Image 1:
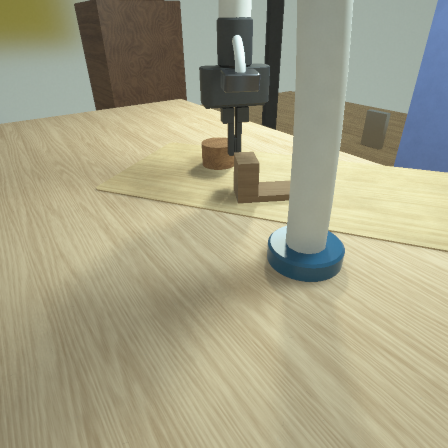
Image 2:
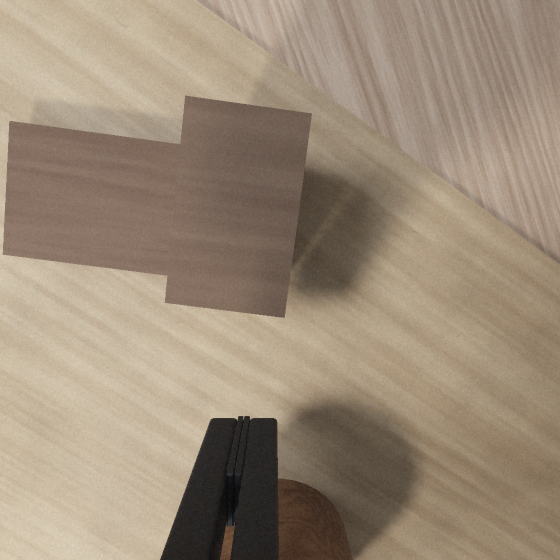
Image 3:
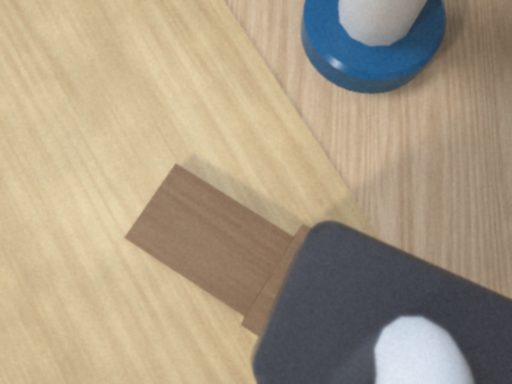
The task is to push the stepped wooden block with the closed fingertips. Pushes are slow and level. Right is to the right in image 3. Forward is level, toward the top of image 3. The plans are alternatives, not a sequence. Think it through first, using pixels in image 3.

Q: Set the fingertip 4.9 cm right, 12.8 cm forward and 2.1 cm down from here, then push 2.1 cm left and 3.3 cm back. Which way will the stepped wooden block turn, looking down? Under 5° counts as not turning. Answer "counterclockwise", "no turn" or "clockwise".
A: Center of mass: (268, 274)
Path: (326, 179) to (290, 237)
The line of the push goes through the center of mass.
That leaves almost no lever to turn it.
Answer: no turn

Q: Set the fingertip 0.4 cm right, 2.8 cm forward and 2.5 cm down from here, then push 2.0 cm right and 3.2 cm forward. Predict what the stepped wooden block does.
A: Center of mass: (268, 274)
Path: (245, 364) to (283, 302)
Looking along the push, its line passes 1.5 cm right of the center of mass.
Pushing on the right turns it counterclockwise.
Answer: It slides, and turns counterclockwise by about 15° (seen from above).
